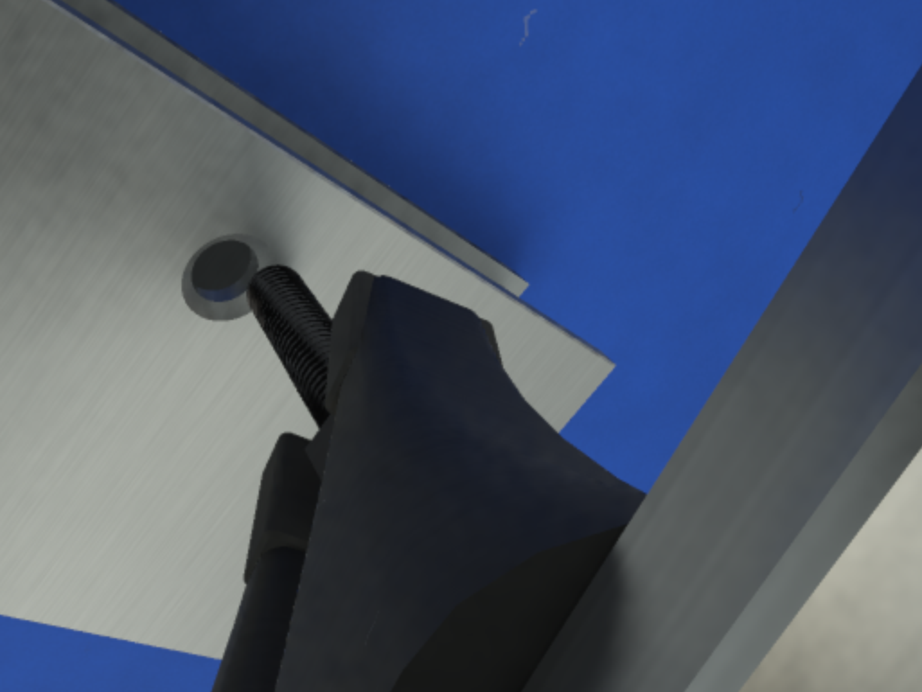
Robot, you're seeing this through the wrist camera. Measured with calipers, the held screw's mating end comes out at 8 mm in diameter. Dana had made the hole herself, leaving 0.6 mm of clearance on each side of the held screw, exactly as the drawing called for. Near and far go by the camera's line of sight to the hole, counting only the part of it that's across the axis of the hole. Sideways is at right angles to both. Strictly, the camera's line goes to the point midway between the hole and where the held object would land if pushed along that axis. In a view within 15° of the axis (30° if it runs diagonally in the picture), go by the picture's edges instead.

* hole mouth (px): (229, 278)
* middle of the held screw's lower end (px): (274, 291)
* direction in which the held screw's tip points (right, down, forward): [-0.32, -0.42, 0.85]
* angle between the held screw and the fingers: 19 degrees
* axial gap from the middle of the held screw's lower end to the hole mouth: 0.0021 m
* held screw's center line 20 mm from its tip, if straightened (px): (335, 376)
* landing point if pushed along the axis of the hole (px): (269, 283)
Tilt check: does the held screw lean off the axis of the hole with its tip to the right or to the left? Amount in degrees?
right, 1 degree
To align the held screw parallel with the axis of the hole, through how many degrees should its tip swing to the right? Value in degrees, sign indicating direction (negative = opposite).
-1
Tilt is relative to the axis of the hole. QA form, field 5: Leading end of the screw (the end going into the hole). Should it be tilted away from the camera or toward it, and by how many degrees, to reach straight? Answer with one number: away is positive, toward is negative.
-11°
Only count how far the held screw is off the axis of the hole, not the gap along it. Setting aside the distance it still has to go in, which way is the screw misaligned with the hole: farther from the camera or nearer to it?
Farther
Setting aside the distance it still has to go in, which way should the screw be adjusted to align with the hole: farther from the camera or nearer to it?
Nearer
